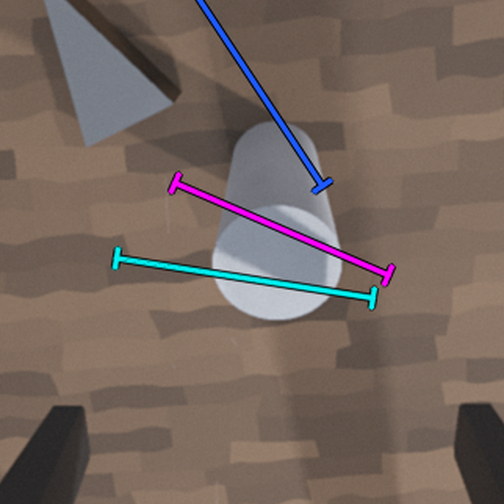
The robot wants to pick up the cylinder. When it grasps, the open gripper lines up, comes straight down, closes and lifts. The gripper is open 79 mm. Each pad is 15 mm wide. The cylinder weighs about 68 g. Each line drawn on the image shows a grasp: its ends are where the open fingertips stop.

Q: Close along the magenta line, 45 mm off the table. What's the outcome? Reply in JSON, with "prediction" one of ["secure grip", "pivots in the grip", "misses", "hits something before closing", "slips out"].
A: {"prediction": "secure grip"}
